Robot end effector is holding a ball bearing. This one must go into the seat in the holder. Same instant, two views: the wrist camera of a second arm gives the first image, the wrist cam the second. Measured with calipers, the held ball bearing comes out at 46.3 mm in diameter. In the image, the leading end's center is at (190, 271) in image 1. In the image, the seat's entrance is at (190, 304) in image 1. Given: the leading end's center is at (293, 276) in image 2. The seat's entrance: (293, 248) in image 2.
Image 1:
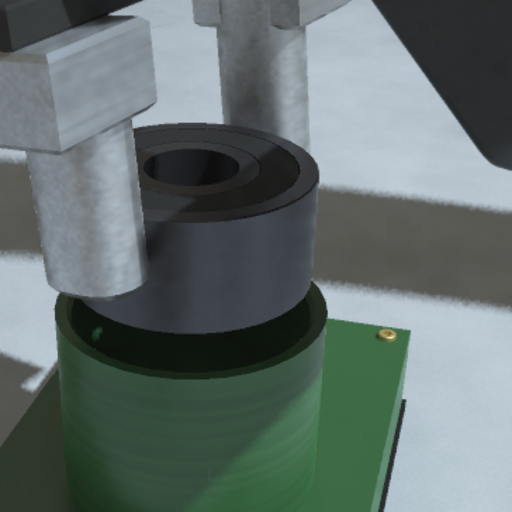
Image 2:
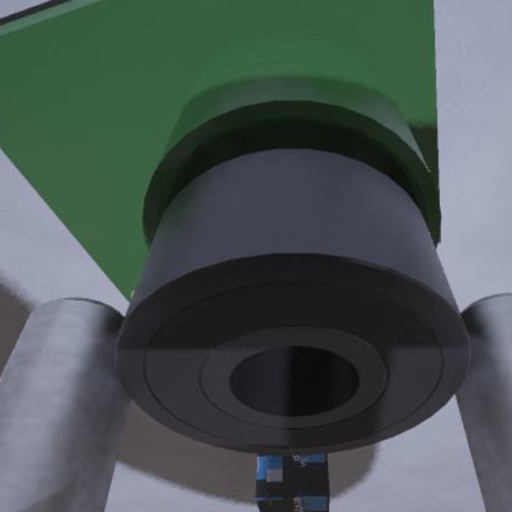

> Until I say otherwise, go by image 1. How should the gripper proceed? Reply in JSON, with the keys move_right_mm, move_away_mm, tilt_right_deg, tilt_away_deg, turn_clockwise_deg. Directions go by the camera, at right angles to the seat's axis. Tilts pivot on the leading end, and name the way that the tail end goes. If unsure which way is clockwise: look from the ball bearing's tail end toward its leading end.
{"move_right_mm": 0.0, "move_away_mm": 0.0, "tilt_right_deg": 0, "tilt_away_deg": 0, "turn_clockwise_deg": 0}
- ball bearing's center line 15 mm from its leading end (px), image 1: (191, 199)
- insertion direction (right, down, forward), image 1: [0.01, 0.85, 0.52]
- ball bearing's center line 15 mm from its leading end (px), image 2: (294, 346)
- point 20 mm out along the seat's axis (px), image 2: (294, 334)
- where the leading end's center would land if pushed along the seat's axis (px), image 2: (293, 248)
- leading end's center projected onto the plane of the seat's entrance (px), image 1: (190, 304)
